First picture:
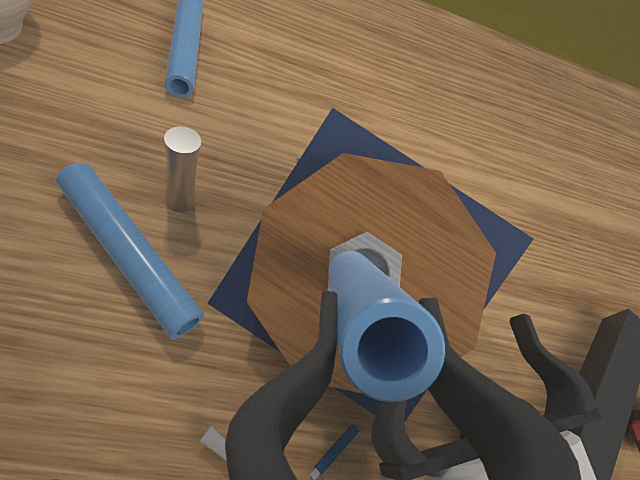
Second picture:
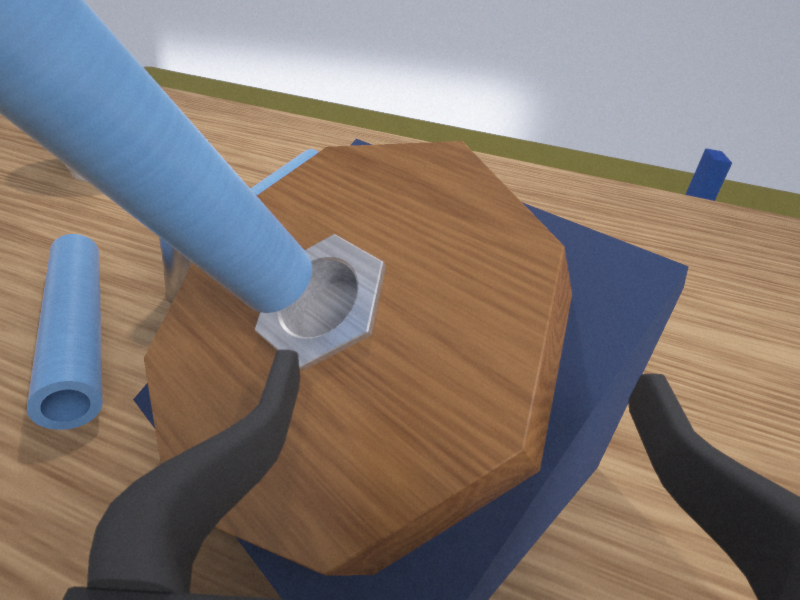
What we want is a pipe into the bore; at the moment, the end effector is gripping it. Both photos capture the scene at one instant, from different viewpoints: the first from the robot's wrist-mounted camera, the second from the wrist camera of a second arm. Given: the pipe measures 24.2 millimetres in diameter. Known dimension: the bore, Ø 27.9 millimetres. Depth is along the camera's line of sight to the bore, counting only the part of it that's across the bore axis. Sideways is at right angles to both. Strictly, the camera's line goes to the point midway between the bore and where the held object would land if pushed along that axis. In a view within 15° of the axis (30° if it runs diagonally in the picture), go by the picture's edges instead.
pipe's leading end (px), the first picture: (349, 272)
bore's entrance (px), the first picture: (364, 272)
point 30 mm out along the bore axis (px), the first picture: (367, 280)
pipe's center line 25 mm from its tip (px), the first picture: (353, 279)
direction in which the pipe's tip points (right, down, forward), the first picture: [0.00, -0.06, 1.00]
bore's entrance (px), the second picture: (316, 296)
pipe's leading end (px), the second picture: (276, 277)
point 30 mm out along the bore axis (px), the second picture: (261, 245)
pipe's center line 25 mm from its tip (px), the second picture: (228, 232)
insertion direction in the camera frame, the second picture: [0.36, 0.45, 0.82]
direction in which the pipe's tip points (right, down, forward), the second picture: [0.31, 0.45, 0.84]
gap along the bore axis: 11 mm
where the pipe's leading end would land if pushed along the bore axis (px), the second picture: (295, 293)
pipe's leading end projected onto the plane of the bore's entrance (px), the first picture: (349, 270)
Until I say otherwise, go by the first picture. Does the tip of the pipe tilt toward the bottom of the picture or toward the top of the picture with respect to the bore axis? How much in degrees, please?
1° up
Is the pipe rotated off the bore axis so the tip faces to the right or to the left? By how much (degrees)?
3° left
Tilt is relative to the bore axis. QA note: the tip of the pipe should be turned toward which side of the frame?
Right
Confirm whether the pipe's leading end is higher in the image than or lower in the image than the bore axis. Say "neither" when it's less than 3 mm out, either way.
neither
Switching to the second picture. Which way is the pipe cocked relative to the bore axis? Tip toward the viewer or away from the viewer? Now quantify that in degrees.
3° away
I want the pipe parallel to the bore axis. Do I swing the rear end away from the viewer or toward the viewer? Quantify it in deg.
3° away
